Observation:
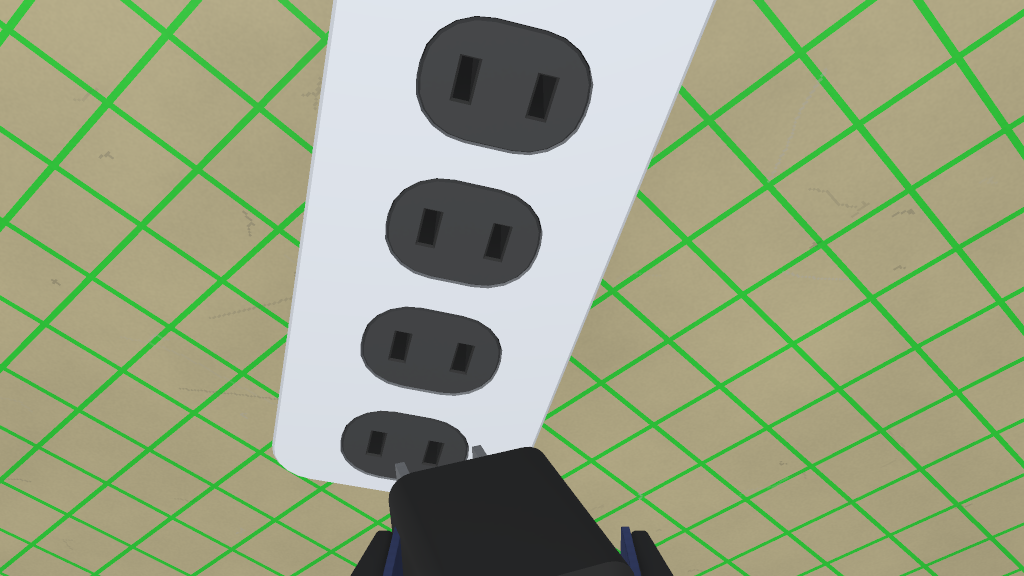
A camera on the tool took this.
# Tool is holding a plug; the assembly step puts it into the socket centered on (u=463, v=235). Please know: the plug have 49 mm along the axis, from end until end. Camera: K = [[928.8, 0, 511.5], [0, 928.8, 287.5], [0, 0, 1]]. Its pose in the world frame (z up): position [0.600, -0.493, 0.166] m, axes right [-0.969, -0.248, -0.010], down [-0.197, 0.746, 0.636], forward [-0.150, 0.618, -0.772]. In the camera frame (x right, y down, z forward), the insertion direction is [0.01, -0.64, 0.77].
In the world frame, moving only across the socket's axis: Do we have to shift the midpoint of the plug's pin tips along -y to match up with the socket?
yes
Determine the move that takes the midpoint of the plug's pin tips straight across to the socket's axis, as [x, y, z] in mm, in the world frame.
[2.1, -18.7, 0.0]
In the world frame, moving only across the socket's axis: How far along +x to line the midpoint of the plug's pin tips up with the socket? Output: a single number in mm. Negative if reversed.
2.1
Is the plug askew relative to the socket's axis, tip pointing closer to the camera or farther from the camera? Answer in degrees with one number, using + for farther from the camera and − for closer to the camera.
22
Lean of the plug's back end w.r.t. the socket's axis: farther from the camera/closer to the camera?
closer
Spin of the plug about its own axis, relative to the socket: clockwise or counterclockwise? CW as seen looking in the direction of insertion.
counterclockwise
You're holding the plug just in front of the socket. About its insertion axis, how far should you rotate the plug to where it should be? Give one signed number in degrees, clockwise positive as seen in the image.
+14°
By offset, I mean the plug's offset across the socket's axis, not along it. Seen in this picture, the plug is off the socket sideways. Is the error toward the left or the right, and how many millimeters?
Toward the left, 0.7 mm
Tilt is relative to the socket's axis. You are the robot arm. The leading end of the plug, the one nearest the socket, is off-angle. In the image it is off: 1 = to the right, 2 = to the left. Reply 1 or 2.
2
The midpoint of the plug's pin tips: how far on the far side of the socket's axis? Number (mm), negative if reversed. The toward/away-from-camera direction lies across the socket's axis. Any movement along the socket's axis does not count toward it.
18.8
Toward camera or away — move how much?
18.8 mm toward the camera.
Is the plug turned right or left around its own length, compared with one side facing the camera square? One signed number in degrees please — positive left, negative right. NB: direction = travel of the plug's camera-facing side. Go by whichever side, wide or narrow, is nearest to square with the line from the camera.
-19
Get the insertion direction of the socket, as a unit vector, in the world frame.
[0.00, 0.00, -1.00]
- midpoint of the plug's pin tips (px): (439, 470)
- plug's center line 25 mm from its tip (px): (486, 558)
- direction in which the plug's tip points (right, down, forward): [-0.33, -0.31, 0.89]
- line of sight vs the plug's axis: 33°
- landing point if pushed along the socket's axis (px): (453, 313)
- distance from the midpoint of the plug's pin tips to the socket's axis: 18.8 mm
